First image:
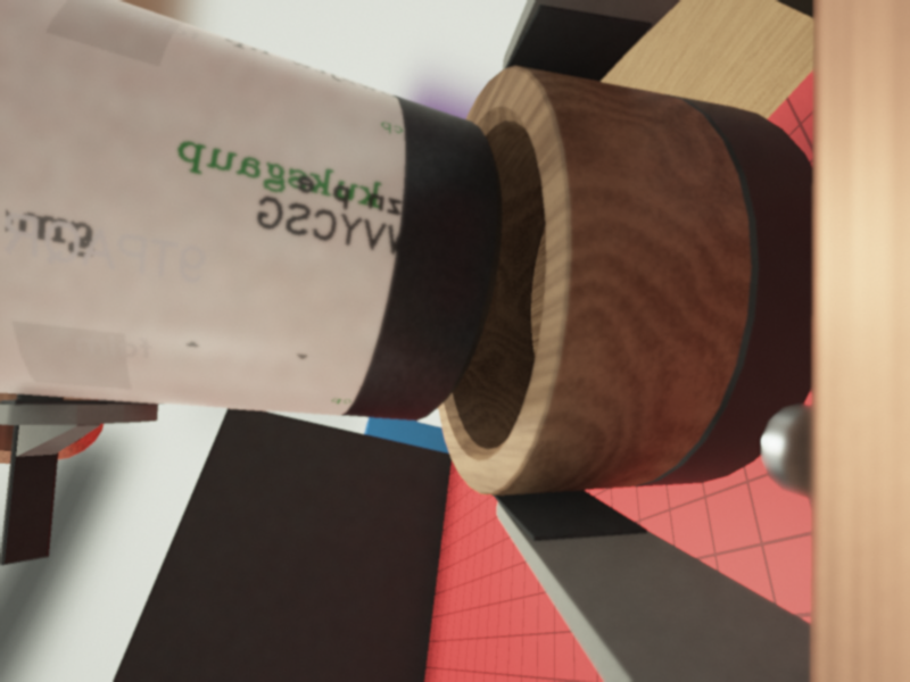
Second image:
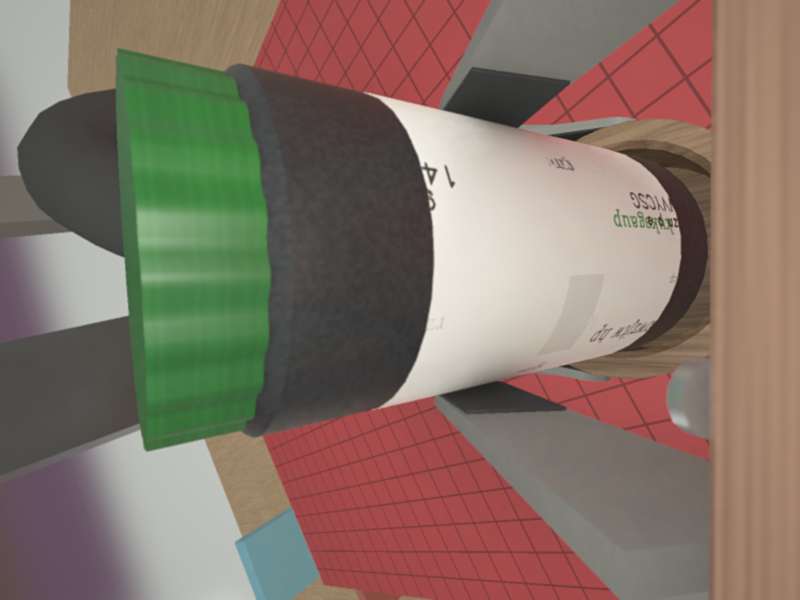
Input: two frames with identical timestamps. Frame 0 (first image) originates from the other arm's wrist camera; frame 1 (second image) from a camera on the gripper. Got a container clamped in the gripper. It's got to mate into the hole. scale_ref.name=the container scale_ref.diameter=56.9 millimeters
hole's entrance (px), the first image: (472, 289)
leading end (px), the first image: (435, 275)
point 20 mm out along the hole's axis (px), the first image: (371, 283)
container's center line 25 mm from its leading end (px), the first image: (304, 249)
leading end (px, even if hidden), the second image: (601, 255)
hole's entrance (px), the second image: (611, 250)
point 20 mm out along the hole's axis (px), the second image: (582, 243)
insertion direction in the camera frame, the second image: [0.74, 0.02, 0.68]
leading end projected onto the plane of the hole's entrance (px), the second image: (611, 257)
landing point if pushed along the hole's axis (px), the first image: (472, 278)

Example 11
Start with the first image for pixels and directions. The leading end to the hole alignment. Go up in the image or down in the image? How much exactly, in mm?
down, 2.3 mm

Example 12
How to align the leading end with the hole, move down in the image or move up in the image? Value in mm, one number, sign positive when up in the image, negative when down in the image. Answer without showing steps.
-2.3

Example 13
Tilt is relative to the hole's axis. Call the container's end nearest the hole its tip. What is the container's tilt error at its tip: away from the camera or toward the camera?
The tip is off by 7° away from the camera.

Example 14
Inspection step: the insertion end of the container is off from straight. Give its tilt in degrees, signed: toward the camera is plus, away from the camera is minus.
-7°

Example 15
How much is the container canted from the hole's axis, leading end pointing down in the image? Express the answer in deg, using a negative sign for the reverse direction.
7

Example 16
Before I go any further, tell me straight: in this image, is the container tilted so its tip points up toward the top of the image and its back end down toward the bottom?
No

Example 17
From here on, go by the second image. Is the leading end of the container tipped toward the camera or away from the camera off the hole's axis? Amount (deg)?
toward, 7 degrees
